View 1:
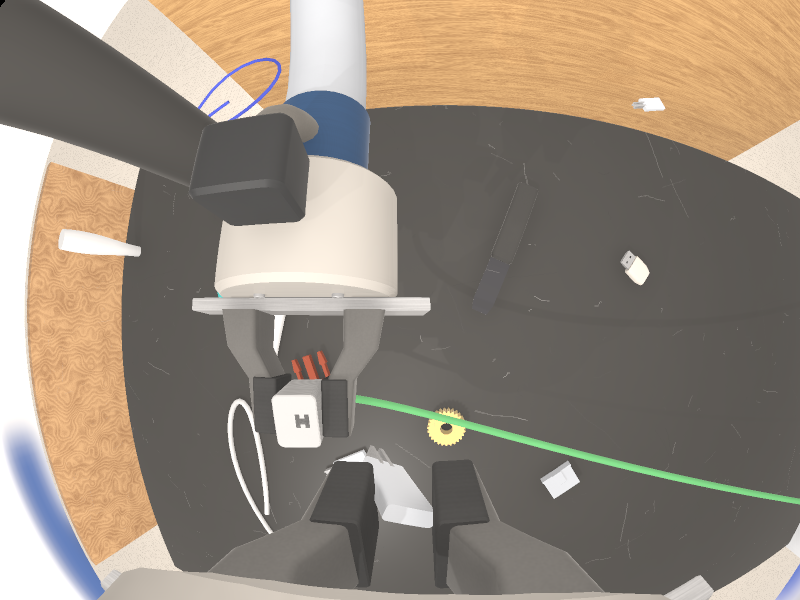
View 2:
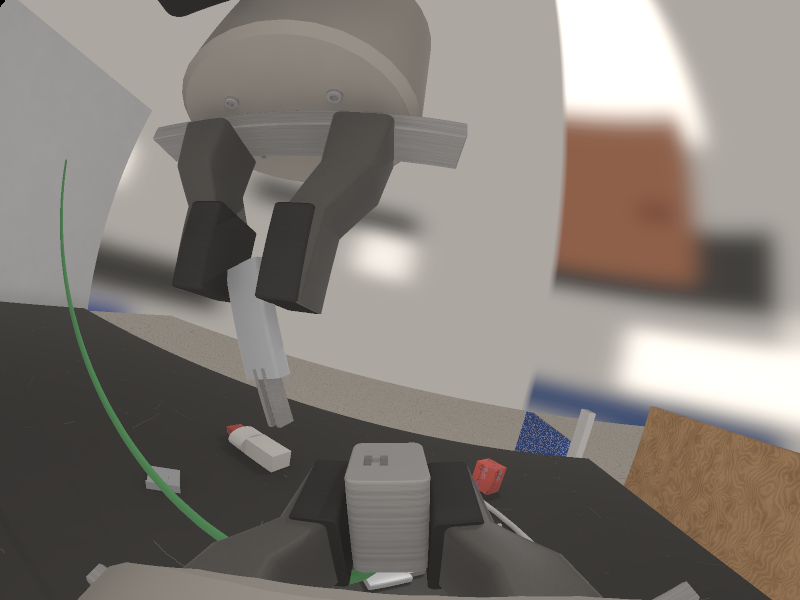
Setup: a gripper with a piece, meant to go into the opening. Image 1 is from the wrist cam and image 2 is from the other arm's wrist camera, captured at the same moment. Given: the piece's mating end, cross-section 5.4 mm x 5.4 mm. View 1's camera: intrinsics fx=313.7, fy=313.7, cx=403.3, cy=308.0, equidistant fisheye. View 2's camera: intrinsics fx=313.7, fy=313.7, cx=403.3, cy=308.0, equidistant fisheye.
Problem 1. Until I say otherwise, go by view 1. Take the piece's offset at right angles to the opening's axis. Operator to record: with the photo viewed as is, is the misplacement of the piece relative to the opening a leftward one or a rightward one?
Rightward
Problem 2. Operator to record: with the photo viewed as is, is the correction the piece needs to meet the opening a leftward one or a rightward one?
Leftward
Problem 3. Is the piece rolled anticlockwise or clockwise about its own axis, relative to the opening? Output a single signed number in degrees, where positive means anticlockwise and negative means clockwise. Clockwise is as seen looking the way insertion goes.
-27
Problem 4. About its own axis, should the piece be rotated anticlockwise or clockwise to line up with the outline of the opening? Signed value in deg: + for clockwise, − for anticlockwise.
-27
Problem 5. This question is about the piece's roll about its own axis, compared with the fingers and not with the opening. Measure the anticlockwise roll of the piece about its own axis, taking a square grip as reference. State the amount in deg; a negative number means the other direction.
-26
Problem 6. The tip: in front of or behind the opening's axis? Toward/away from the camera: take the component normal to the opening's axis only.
Behind
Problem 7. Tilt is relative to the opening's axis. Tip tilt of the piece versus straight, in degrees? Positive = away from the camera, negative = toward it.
+7°
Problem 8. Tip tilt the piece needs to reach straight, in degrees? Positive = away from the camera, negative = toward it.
-7°
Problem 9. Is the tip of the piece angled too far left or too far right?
Too far left
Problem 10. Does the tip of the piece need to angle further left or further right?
Further right
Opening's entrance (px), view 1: [302, 421]
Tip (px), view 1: [374, 452]
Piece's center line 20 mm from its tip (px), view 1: [386, 475]
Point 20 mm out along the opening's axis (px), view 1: [290, 441]
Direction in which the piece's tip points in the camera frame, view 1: [-0.29, 0.05, 0.96]
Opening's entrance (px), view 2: [375, 460]
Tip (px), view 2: [281, 423]
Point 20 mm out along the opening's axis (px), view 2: [373, 380]
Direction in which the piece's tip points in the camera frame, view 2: [0.21, 0.98, 0.01]
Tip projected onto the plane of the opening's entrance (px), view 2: [282, 437]
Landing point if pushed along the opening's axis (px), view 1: [374, 448]
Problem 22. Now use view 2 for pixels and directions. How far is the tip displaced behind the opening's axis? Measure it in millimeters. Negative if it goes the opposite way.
18.7
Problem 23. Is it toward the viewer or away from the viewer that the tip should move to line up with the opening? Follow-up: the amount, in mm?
18.7 mm toward
